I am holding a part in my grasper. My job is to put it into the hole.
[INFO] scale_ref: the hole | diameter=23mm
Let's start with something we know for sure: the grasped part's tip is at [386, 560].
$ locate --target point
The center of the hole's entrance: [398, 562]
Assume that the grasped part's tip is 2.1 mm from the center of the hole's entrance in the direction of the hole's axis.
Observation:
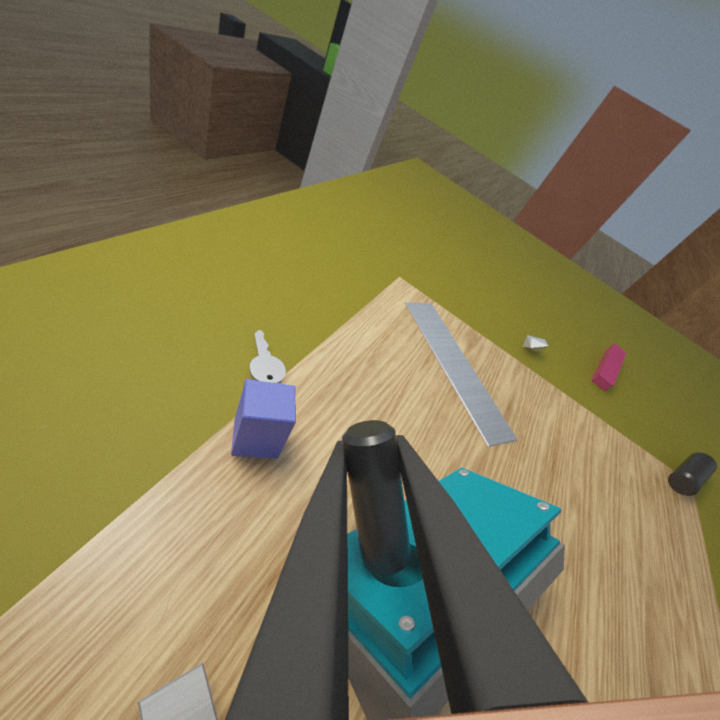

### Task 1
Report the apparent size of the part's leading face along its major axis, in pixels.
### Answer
39 px
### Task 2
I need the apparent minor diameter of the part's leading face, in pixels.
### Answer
29 px
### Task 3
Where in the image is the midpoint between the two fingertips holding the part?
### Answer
[370, 445]
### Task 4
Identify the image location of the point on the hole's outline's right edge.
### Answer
[428, 562]
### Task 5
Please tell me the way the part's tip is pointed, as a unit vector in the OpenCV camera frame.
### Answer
[0.14, 0.97, 0.21]
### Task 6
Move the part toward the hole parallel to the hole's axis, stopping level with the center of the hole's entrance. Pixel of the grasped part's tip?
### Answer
[387, 564]
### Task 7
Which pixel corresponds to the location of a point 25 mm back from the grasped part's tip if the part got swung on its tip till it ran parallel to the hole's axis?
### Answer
[382, 501]
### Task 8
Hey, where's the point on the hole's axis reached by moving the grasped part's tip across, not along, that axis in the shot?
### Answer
[398, 558]
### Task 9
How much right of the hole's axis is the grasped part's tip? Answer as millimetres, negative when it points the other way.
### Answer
-4.4
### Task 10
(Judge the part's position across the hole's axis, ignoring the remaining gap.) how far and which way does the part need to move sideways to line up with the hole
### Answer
4.4 mm right
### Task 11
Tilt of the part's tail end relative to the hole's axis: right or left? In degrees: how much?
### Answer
left, 4°
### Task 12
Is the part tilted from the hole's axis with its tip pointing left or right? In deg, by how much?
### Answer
right, 4°
